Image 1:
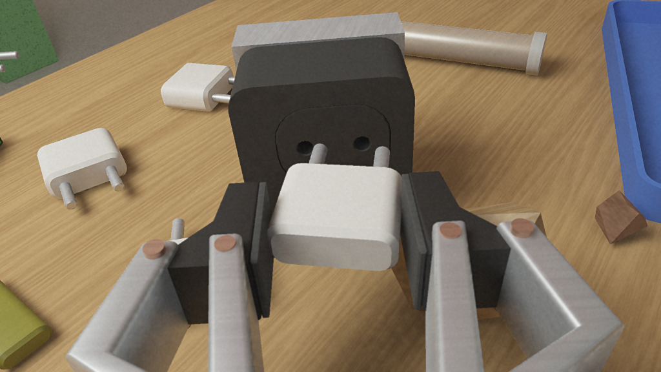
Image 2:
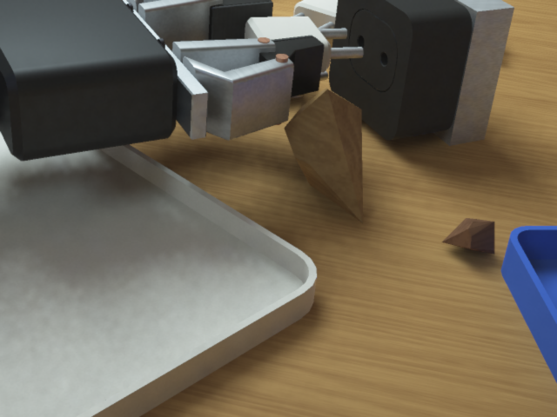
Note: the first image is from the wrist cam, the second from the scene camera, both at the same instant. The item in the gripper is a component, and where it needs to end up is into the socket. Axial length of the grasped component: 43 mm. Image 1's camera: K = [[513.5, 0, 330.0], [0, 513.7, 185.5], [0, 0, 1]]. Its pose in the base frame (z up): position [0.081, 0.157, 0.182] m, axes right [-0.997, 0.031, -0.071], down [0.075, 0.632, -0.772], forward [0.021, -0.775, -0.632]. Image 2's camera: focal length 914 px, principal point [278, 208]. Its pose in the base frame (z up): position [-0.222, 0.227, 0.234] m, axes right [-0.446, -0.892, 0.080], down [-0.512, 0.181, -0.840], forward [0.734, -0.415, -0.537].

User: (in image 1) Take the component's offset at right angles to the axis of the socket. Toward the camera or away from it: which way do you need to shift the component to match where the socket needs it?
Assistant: Away
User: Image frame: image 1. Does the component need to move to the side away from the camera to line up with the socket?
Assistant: Yes
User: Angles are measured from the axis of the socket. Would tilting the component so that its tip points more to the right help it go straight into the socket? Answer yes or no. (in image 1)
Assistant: no
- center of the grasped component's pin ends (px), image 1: [351, 150]
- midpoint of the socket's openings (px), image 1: [333, 146]
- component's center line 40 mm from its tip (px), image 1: [332, 243]
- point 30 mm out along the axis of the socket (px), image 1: [337, 205]
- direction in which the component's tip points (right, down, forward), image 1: [0.15, -0.63, 0.77]
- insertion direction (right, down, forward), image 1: [-0.03, -0.63, 0.77]
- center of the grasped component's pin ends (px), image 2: [354, 42]
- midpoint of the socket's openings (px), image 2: [371, 50]
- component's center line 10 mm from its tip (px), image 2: [331, 43]
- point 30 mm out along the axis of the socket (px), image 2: [310, 58]
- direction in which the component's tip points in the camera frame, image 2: [0.96, -0.08, 0.28]
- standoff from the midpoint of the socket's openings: 13.0 mm
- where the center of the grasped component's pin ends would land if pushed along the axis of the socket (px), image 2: [381, 39]
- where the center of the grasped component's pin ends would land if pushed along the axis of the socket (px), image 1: [348, 126]
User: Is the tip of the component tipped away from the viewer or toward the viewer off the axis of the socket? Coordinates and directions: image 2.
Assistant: toward
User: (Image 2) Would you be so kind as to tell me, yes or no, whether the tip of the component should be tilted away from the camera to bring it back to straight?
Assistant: Yes
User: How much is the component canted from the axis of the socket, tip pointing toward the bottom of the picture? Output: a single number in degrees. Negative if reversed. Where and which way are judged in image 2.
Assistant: +5
